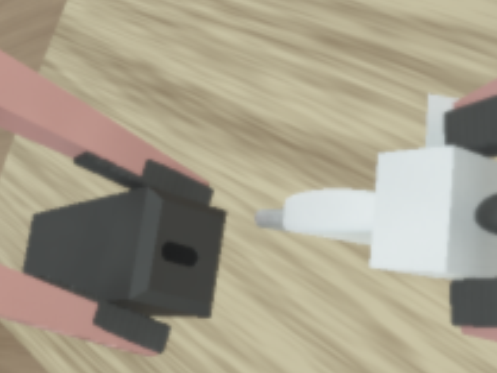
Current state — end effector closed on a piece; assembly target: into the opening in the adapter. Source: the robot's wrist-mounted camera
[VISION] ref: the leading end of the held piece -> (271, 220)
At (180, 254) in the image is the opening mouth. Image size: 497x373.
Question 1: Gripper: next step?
Tilt the piece's tail end 4 degrees toward the top of the picture, pivoting on its tip. Twist it 7 degrees clockwise, as seen from its tail end. Shift the piece 4.4 mm toward the bottom of the picture and 1.5 mm nearer to the camera. Then push it straight in.

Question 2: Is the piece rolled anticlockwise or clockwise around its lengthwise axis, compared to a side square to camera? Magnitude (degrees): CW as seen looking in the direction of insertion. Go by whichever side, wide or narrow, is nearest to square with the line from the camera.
Clockwise, 8 degrees

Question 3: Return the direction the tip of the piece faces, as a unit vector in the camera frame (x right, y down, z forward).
[-0.60, -0.07, 0.80]

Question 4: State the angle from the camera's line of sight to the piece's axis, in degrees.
42 degrees

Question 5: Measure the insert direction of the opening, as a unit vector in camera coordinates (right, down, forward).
[-0.57, -0.01, 0.82]

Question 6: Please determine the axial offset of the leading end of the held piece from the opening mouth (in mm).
27.5 mm

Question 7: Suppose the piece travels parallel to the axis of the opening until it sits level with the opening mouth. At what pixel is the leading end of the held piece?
(183, 231)

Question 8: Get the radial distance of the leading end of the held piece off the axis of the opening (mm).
4.6 mm
